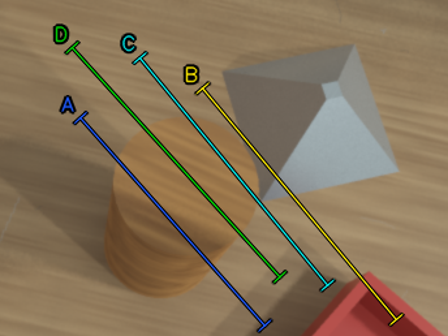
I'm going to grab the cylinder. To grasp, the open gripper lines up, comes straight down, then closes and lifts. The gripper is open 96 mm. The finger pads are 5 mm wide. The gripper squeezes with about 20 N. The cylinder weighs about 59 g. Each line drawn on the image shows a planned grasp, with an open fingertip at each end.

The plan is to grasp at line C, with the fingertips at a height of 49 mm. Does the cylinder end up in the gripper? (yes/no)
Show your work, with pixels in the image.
Open fingertips: (139, 58) and (327, 285)
Way in: clear.
The fingers overlap it by 20 mm from their tips.
They meet a corner or a slope.
That's too steep for friction to hold.
Answer: no
